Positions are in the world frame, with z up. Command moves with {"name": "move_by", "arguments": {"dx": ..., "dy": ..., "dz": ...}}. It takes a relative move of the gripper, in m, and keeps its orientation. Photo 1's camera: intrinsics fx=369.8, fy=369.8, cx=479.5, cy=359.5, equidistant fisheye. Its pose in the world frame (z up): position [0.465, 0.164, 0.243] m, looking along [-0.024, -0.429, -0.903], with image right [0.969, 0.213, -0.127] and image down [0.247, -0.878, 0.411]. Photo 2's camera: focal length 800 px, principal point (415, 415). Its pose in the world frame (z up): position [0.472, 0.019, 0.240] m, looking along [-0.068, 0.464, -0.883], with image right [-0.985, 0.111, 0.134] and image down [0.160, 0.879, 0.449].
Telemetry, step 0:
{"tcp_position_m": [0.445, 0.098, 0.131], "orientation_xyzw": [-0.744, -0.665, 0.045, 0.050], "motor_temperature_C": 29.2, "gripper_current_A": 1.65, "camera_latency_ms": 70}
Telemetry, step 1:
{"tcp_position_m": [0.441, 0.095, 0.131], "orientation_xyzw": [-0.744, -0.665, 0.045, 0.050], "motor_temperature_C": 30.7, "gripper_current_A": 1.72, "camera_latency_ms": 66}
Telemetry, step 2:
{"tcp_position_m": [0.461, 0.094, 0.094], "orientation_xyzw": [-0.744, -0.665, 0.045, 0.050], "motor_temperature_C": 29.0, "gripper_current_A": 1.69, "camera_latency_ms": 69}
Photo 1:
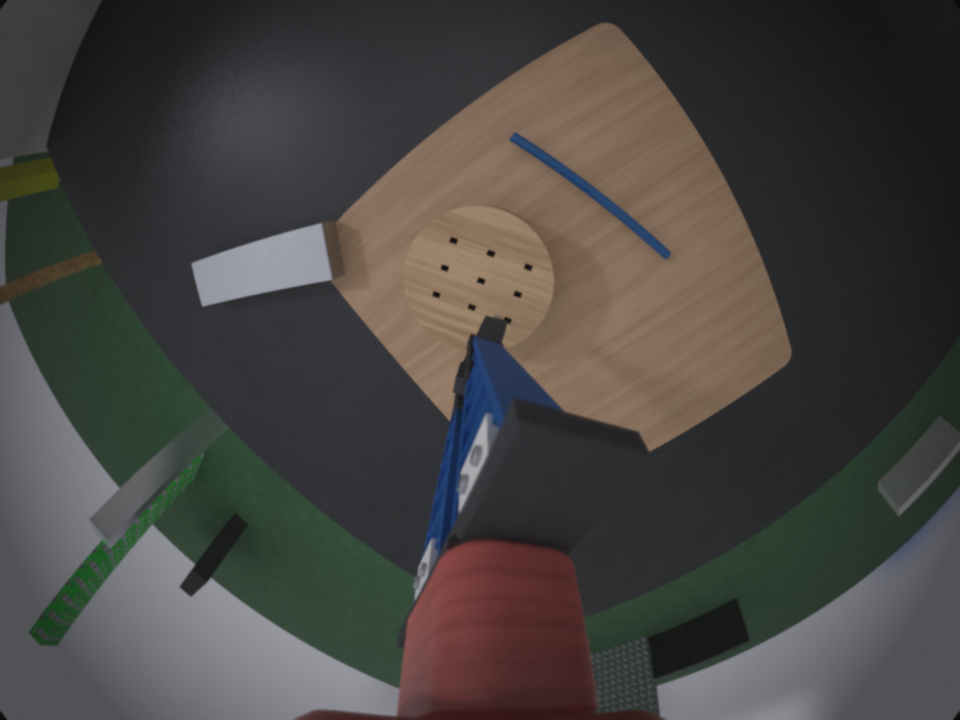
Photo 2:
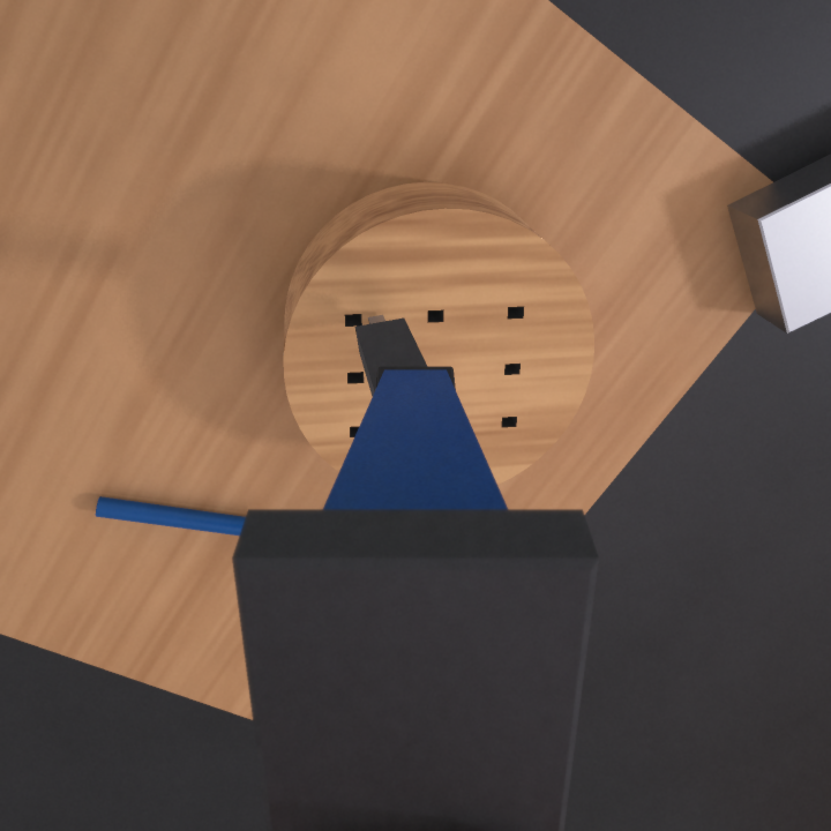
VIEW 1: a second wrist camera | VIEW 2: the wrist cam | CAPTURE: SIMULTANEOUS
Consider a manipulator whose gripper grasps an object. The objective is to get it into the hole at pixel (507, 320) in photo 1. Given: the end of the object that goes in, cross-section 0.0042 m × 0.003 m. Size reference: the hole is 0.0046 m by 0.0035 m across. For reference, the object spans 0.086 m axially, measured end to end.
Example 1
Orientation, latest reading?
[-0.744, -0.665, 0.045, 0.050]
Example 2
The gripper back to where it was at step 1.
{"name": "move_by", "arguments": {"dx": -0.020, "dy": 0.001, "dz": 0.037}}
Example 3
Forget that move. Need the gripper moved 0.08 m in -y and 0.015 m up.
{"name": "move_by", "arguments": {"dx": 0.000, "dy": -0.080, "dz": 0.015}}
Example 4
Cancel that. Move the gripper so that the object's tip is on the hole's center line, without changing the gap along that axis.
{"name": "move_by", "arguments": {"dx": 0.006, "dy": -0.001, "dz": 0.000}}
